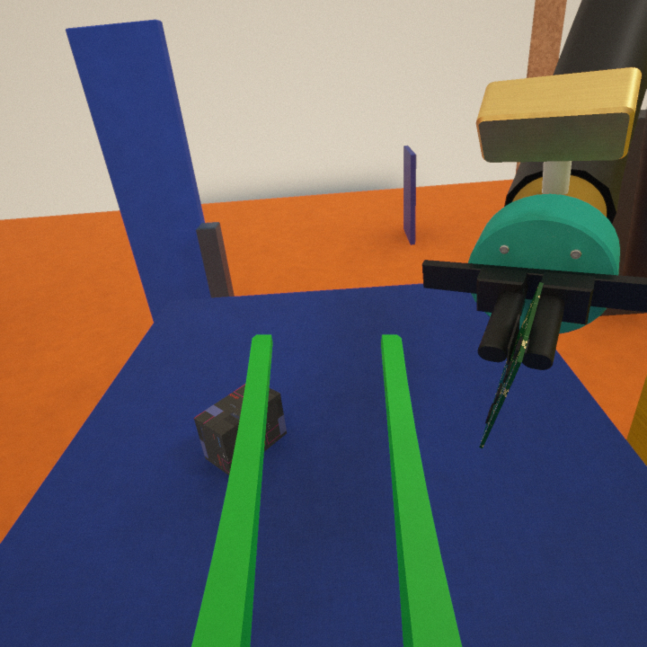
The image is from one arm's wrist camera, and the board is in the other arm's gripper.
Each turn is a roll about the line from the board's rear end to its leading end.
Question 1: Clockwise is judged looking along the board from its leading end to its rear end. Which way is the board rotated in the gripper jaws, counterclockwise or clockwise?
Clockwise

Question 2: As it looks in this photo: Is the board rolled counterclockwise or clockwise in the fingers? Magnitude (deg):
13° clockwise

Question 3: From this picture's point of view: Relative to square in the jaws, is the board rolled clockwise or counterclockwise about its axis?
Clockwise

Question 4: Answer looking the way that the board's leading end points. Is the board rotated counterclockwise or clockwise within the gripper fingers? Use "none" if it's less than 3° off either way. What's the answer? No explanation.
Counterclockwise
